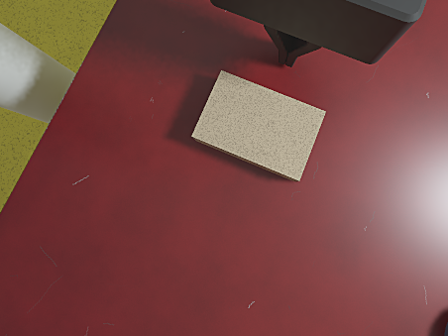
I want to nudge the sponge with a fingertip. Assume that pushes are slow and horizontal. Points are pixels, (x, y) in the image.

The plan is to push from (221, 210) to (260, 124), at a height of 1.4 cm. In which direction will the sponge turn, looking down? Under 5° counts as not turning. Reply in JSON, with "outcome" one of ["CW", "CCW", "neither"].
{"outcome": "neither"}
